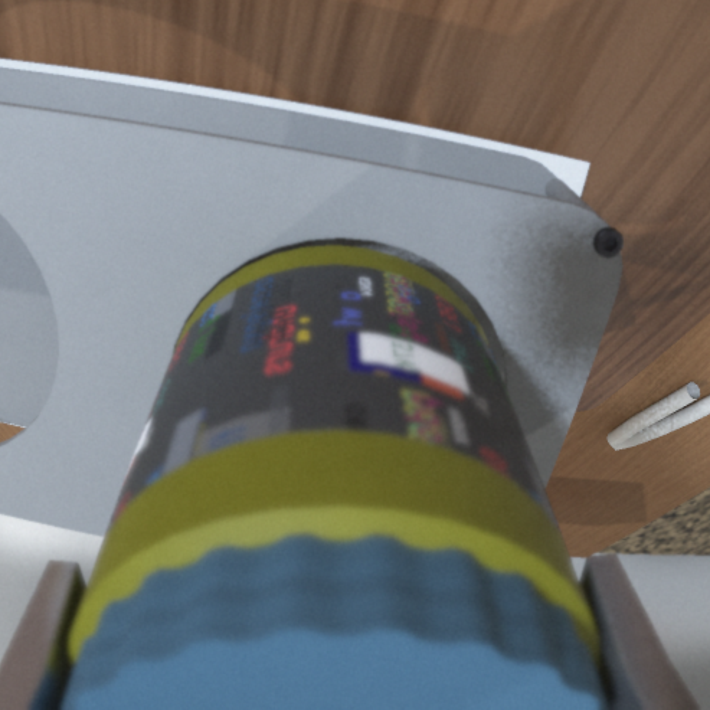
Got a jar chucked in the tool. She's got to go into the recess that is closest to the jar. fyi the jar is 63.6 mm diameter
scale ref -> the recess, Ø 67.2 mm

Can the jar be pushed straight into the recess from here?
Yes. It's lined up and straight, so push it straight in.
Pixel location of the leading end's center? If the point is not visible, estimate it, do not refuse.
[332, 395]
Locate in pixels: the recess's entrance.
[338, 399]
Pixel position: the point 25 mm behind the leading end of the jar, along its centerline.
[333, 471]
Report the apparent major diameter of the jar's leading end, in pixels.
302
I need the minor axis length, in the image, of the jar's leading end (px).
259
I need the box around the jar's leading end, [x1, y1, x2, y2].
[181, 252, 482, 512]
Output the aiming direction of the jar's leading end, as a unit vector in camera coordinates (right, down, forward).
[-0.02, -0.38, 0.93]
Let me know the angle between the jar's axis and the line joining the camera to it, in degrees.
31
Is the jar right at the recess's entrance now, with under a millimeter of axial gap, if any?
Yes
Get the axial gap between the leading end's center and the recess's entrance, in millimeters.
0.3
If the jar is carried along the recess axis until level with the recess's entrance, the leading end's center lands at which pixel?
[332, 394]
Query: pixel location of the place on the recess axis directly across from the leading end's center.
[338, 400]
